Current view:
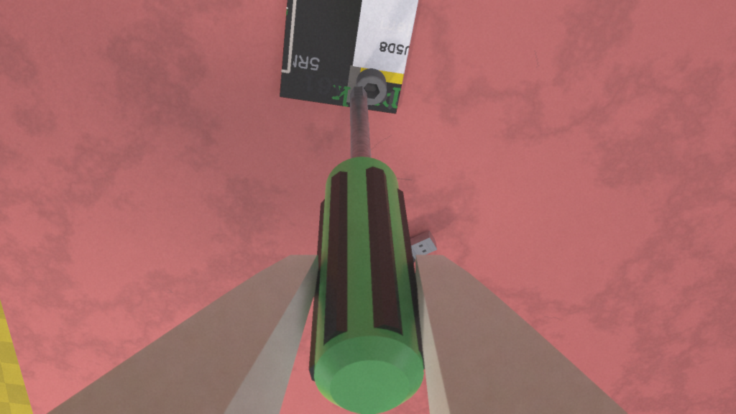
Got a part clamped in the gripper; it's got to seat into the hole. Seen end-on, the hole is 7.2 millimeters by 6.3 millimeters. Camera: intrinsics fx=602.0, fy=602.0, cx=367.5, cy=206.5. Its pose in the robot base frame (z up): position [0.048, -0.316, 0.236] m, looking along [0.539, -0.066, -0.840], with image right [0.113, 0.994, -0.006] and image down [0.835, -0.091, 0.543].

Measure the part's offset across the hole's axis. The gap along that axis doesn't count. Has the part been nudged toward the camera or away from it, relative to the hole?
Toward it

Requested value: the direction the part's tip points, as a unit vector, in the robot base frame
[0.00, -0.03, -1.00]

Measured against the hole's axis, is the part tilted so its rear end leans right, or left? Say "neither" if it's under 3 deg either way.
neither

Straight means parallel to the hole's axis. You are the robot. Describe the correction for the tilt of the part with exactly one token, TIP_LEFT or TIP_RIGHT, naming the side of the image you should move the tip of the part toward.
TIP_RIGHT

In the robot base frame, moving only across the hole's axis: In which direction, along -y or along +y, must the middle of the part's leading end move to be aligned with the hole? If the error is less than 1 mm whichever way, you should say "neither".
+y

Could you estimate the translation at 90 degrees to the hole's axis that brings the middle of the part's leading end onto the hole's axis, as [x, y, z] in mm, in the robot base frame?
[2.3, 4.6, 0.0]

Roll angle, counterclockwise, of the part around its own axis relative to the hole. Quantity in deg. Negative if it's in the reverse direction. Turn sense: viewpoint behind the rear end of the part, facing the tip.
10

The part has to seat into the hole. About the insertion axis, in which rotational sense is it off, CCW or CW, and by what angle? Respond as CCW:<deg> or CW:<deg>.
CCW:10

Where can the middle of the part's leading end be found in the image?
(358, 93)

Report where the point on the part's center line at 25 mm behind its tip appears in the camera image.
(359, 120)

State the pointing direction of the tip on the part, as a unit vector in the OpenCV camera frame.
[-0.03, -0.54, 0.84]

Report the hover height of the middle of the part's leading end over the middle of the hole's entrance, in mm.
6

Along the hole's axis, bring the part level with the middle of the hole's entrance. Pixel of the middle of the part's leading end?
(358, 86)

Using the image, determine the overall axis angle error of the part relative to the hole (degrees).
2
